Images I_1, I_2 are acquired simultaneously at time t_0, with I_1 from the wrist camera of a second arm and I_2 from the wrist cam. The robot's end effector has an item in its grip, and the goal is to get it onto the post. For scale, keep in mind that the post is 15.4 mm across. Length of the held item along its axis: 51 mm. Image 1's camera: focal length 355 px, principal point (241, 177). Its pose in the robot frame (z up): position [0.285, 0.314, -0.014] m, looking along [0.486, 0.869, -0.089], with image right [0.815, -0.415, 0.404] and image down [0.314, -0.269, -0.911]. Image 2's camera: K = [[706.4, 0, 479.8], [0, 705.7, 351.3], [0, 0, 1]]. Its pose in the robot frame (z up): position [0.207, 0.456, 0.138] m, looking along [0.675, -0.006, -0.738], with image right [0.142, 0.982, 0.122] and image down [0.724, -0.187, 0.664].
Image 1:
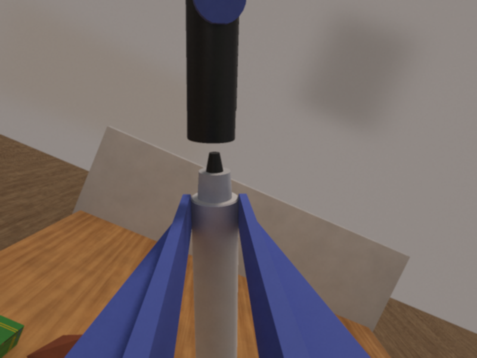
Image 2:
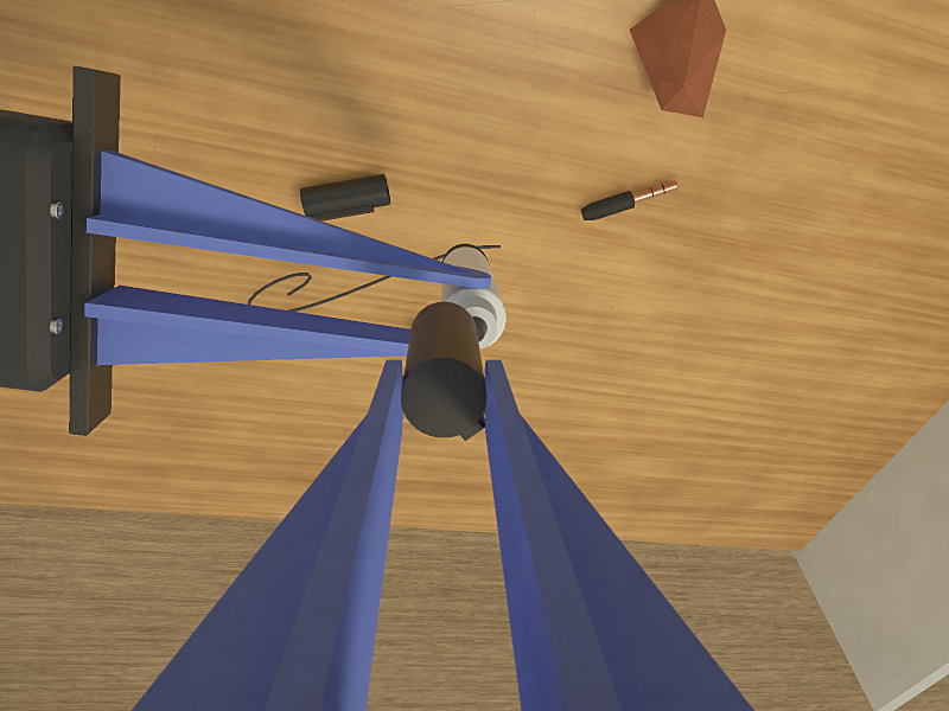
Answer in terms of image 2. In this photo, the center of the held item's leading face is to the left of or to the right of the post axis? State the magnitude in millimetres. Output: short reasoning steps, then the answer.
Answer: Leading end at (444, 333), post at (476, 335)
Gap along the axis ≈ 7.9 mm
Pushed straight on, it lands at (444, 326)
Its miss has a component of 31.5 px to the left
Scale that way ≈ 3.33 px/mm
Offset = 31.5 / 3.33 = 9.5 mm
Answer: Left, 9.5 mm
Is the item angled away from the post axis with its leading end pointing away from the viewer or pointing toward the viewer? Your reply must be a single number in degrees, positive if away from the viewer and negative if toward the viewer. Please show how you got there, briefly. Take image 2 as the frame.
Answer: Leading end at (444, 333)
50 mm back along its center line: (443, 396)
If it were straight, that would be at (443, 392)
The difference has a component of 4.4 px away from the viewer
At about 4.24 px/mm, that's 4.4 / 4.24 = 1.0 mm
Its back end leans asin(1.0 / 50) = 1° that way, so its leading end points toward the viewer
Answer: -1
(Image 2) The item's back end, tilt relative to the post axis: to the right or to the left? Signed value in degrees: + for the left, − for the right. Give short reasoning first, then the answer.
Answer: Leading end at (444, 333)
50 mm back along its center line: (443, 396)
If it were straight, that would be at (443, 392)
The difference has a component of 0.5 px to the left
At about 4.52 px/mm, that's 0.5 / 4.52 = 0.1 mm
Its back end leans asin(0.1 / 50) = 0° that way
Answer: 0
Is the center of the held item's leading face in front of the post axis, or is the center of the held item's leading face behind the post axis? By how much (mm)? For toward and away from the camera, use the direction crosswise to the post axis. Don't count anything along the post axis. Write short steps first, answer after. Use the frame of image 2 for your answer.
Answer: Image 2: leading end at (444, 333), post at (476, 335)
Image 1: leading end at (211, 138), post at (214, 152)
Let g be the gap along the axis, d the offset away from image 2's camera, and s the offset to the right in image 2
s ≈ -9.5 mm
In image 2 it looks -2.1 mm out along the axis: 0.27 g + 0.96 d + 0.08 s = -2.1
In image 1 it looks 5.5 mm out along the axis: 0.97 g + 0.05 d + 0.22 s = 5.5
Solving: g = 8.0 mm, d = -3.6 mm
Answer: In front, 3.6 mm
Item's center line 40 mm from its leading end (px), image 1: (212, 30)
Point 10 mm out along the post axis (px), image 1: (214, 129)
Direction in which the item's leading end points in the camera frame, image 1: [-0.03, 0.96, 0.29]
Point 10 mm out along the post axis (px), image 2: (477, 344)
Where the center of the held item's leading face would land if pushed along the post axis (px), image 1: (211, 158)
